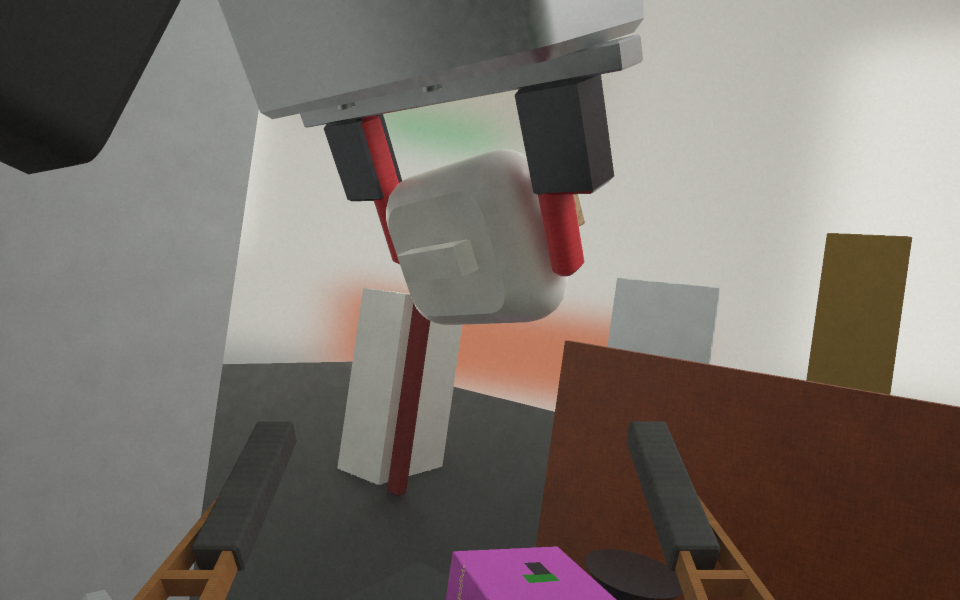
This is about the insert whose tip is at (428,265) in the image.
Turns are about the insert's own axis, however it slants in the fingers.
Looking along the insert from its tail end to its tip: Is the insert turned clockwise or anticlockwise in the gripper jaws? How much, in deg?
clockwise, 9°
